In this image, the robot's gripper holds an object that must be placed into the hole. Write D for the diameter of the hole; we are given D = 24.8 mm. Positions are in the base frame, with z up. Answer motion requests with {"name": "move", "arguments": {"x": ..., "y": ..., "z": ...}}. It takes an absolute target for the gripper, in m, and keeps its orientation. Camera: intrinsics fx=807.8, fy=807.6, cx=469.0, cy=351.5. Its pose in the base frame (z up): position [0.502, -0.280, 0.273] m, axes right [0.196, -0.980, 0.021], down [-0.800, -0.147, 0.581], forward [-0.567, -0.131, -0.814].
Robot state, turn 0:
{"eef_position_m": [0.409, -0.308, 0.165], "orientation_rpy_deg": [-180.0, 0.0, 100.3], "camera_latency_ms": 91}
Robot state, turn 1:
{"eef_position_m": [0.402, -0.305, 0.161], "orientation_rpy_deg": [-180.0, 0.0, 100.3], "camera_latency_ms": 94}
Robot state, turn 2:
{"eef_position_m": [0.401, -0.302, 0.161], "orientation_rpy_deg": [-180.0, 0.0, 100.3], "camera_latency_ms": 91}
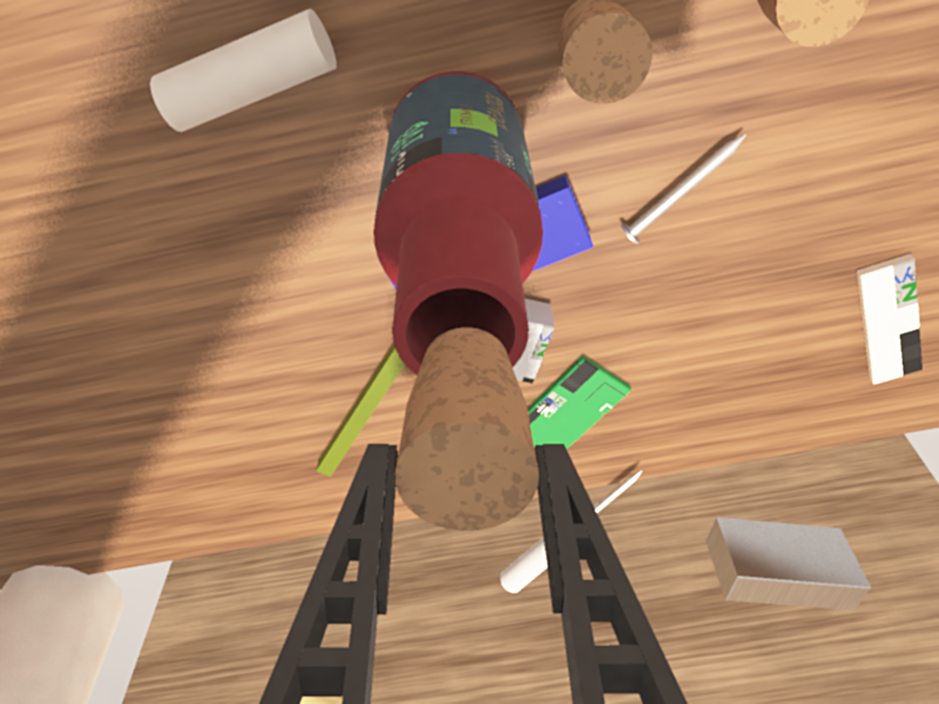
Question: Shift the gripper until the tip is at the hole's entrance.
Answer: {"name": "move", "arguments": {"x": 0.401, "y": -0.301, "z": 0.150}}
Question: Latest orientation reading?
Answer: [-180.0, 0.0, 100.3]
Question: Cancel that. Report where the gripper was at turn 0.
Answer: [0.409, -0.308, 0.165]
